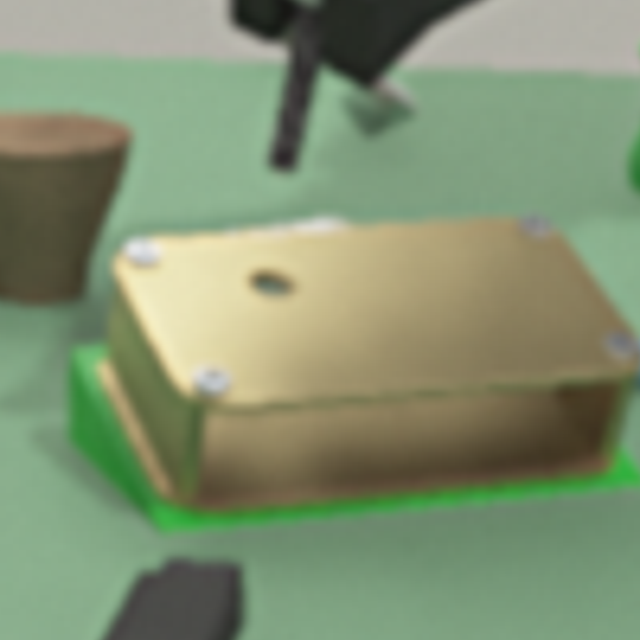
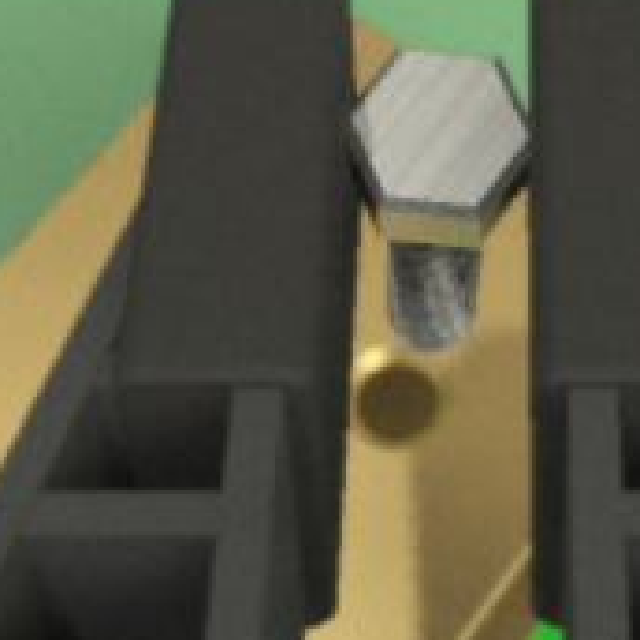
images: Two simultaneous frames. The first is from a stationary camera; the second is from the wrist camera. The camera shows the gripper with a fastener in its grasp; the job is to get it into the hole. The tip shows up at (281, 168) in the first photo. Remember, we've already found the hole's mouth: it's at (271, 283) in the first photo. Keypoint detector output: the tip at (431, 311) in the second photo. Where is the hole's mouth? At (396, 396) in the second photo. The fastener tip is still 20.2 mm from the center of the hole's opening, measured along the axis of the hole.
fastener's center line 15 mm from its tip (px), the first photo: (300, 84)
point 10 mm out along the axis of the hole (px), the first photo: (280, 233)
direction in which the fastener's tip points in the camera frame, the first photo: [-0.18, 0.88, 0.44]
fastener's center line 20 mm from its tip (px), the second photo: (435, 220)
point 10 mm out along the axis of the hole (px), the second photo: (390, 342)
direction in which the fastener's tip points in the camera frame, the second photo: [-0.04, 0.38, 0.92]
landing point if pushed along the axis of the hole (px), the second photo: (438, 425)
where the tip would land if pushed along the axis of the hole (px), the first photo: (263, 270)
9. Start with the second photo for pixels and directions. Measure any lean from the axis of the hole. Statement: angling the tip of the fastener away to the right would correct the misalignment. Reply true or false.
true
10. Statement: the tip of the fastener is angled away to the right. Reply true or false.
false
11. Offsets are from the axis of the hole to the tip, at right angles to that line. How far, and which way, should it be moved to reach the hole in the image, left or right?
3.0 mm left
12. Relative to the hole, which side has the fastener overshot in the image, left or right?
Right
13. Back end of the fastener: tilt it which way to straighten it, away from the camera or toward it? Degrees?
Away from the camera, 9°
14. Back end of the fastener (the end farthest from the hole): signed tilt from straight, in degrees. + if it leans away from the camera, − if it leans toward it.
-9°
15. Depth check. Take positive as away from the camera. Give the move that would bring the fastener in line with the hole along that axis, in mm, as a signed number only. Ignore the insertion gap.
+2.6
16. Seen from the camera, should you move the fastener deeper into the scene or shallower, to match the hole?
Deeper
